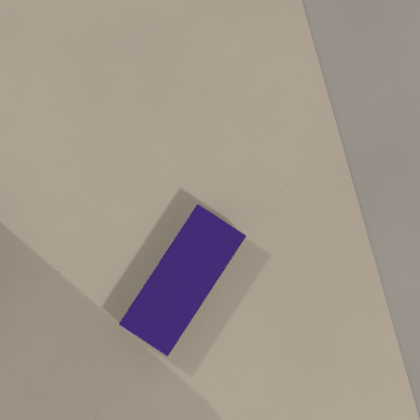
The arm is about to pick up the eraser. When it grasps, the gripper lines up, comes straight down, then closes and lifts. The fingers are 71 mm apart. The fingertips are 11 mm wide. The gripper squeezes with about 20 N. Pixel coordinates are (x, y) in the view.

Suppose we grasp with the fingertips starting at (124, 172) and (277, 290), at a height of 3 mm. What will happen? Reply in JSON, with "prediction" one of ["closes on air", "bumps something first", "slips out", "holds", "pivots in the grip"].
{"prediction": "holds"}
